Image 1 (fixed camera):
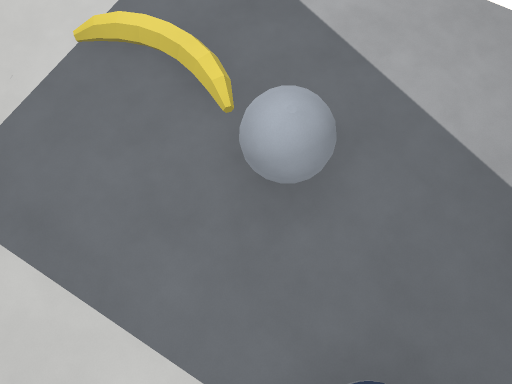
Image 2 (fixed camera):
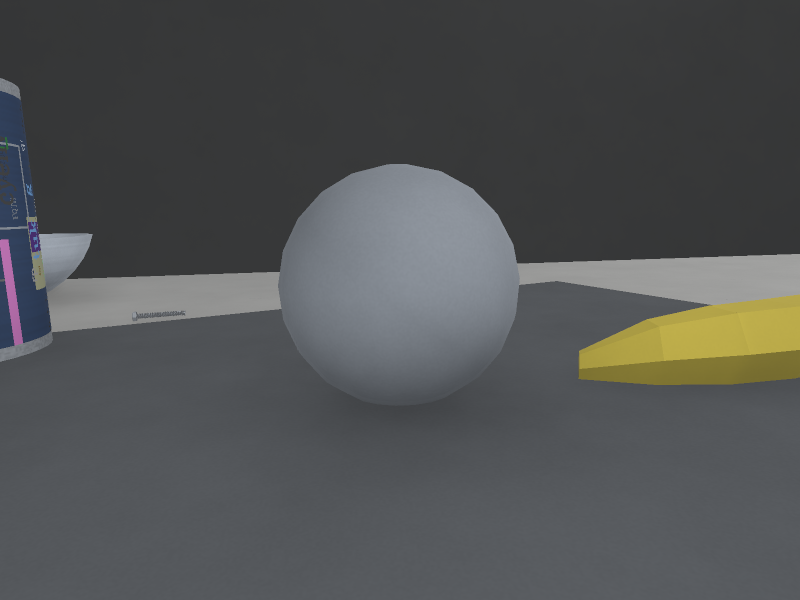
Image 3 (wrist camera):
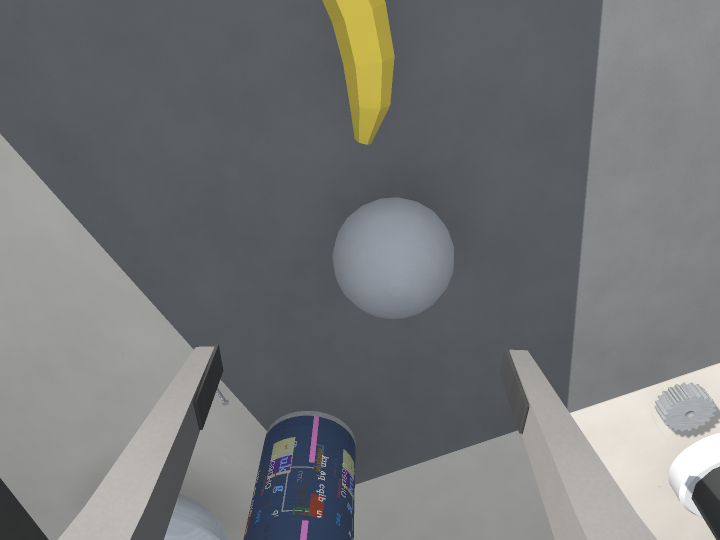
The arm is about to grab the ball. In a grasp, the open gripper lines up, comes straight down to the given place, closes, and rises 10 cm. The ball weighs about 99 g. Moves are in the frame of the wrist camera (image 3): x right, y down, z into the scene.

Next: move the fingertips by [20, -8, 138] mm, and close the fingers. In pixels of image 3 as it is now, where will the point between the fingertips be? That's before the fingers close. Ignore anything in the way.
[396, 301]

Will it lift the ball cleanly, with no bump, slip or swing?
No.

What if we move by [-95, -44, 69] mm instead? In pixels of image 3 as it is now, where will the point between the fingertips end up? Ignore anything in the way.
[139, 227]

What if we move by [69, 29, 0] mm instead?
[597, 458]

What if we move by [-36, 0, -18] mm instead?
[220, 371]

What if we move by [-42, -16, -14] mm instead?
[202, 308]

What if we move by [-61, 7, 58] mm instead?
[211, 350]

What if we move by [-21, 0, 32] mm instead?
[302, 342]

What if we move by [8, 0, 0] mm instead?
[387, 358]
